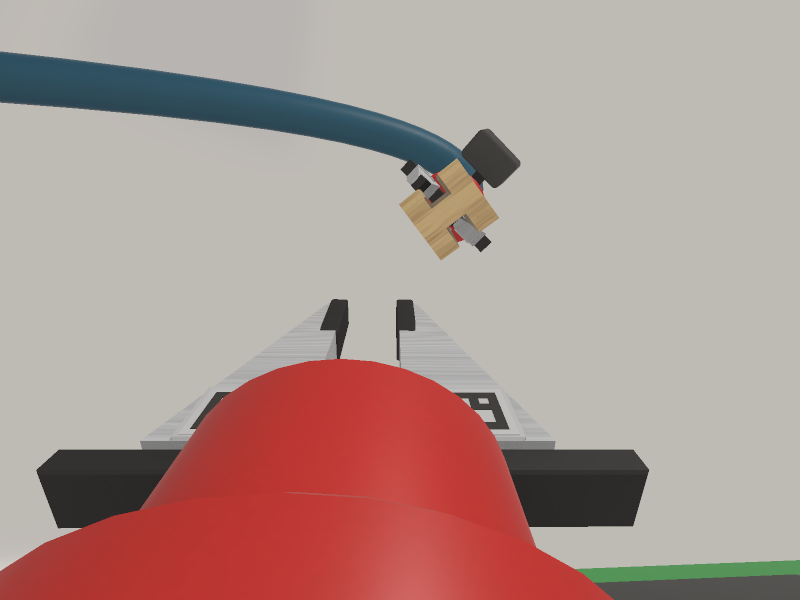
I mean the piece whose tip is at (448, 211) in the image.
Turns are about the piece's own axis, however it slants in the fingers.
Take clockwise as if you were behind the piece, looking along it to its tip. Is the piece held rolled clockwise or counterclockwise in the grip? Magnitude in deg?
Counterclockwise, 8°

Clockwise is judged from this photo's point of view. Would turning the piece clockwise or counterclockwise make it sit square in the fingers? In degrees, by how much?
Counterclockwise, 8°

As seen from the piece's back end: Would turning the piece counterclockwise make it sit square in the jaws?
No

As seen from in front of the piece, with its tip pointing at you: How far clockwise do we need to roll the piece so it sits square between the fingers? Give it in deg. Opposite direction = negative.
-8
